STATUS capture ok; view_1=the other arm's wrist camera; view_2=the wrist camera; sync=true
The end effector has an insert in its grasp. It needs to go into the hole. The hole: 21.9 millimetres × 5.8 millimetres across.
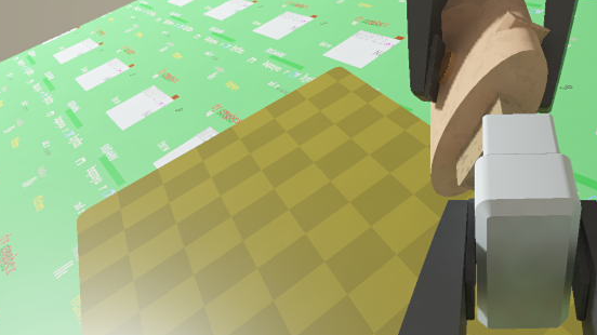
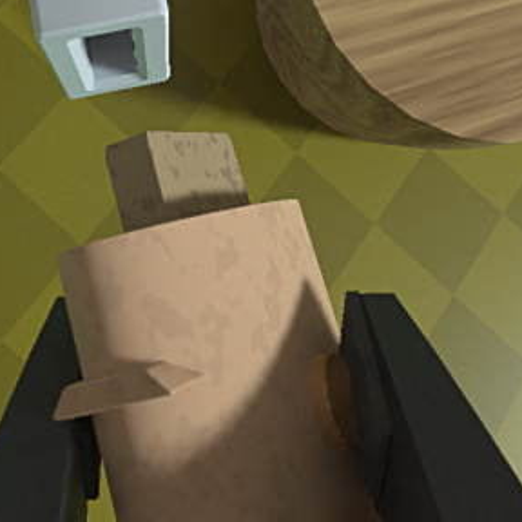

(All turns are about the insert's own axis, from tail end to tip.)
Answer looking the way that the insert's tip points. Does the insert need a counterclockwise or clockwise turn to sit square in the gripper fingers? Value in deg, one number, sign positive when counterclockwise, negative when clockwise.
-28
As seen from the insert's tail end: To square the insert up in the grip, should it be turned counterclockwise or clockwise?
clockwise
